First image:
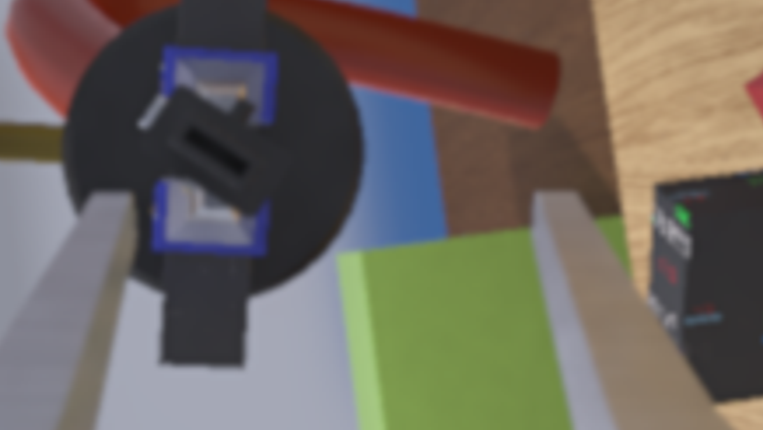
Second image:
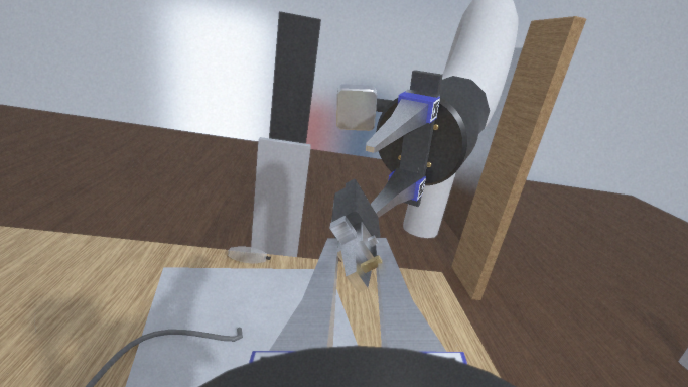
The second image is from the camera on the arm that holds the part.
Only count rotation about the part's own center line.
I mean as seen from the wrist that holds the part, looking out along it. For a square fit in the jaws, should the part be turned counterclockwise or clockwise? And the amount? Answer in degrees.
Clockwise, 30°
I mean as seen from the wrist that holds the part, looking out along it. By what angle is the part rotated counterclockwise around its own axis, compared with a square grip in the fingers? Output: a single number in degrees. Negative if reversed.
30
